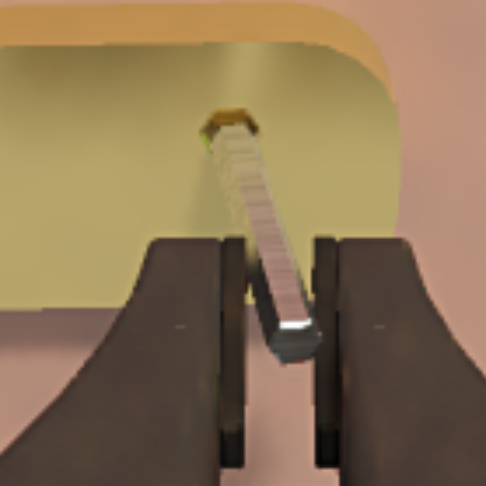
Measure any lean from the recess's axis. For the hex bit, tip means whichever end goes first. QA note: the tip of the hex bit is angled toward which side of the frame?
Left
